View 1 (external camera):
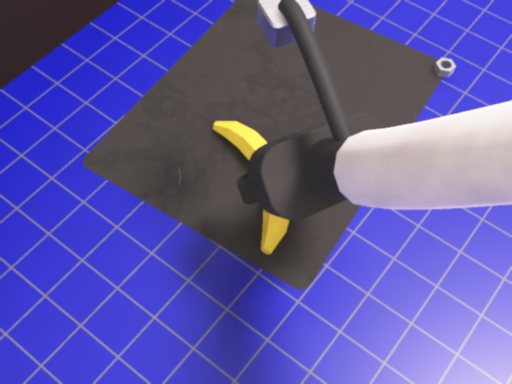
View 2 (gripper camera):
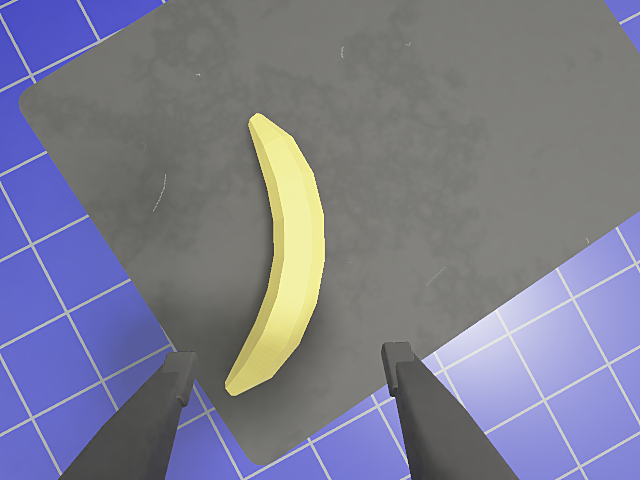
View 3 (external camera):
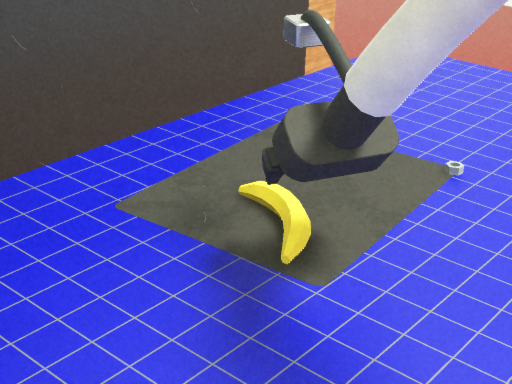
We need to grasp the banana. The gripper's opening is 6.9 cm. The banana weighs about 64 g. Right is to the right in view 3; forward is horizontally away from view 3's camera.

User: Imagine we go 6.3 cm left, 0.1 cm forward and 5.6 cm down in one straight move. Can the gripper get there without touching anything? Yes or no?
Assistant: No
